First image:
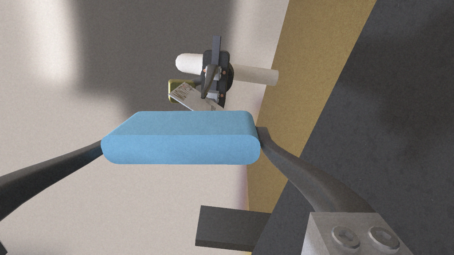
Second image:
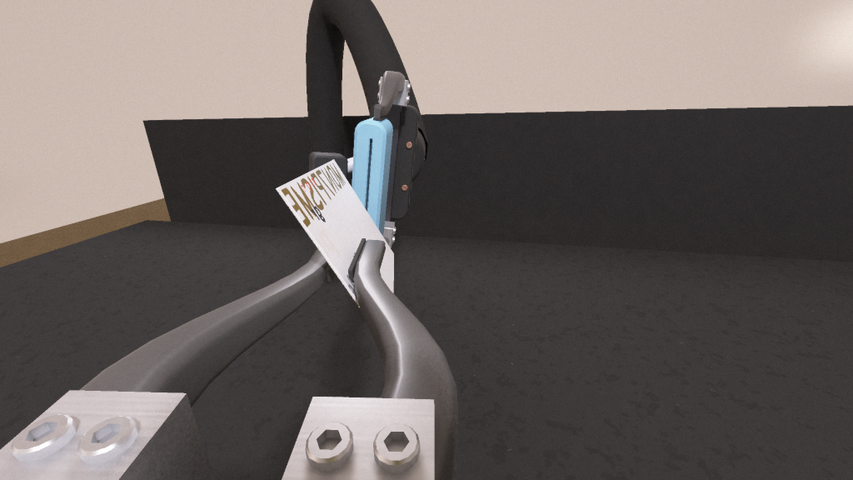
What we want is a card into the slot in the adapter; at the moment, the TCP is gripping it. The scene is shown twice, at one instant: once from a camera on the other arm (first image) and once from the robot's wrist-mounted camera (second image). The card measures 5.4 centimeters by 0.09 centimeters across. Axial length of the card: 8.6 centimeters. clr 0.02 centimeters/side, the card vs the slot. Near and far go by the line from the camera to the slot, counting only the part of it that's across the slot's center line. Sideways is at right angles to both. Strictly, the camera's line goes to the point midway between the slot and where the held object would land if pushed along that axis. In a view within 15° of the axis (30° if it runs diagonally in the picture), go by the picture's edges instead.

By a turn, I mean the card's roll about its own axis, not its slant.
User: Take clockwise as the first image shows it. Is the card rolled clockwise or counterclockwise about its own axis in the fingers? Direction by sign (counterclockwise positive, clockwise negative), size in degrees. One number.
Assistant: -30

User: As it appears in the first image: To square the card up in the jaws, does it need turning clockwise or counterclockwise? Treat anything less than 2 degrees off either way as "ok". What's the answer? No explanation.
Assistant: counterclockwise

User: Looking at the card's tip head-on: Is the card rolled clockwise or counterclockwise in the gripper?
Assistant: clockwise
